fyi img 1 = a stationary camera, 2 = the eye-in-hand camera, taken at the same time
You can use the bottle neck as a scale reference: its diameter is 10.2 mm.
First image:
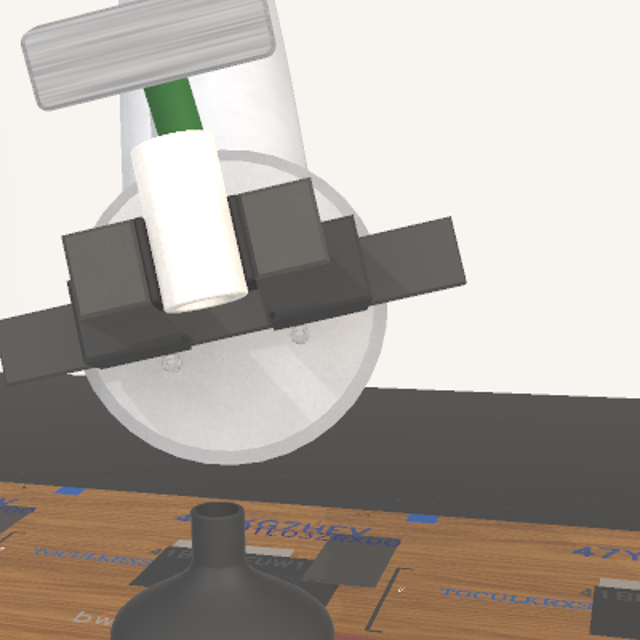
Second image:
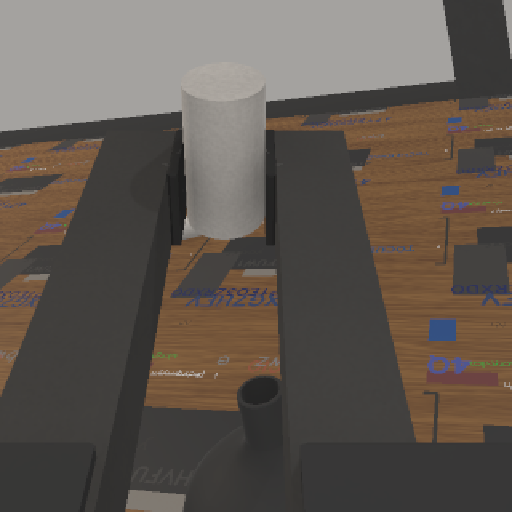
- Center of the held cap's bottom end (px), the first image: x=206, y=303
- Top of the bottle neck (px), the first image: x=217, y=509
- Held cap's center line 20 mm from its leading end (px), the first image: x=183, y=198
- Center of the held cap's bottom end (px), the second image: x=226, y=214
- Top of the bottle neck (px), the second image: x=259, y=390
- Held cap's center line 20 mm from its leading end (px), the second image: x=224, y=129
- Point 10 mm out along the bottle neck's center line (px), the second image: x=250, y=347
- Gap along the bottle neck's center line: 40 mm
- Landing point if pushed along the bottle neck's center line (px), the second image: x=262, y=390
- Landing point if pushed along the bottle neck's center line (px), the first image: x=214, y=509

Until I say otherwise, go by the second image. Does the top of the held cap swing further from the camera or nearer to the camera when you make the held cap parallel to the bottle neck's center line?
Further

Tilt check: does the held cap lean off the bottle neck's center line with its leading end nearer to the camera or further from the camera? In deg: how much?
17 degrees further

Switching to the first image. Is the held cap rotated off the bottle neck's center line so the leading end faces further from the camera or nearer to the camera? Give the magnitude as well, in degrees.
16 degrees nearer

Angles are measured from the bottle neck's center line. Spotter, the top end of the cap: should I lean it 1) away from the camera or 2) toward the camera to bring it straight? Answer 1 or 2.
2

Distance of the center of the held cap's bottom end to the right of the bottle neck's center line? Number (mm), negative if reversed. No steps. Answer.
-1

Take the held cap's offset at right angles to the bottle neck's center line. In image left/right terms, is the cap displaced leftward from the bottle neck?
Yes
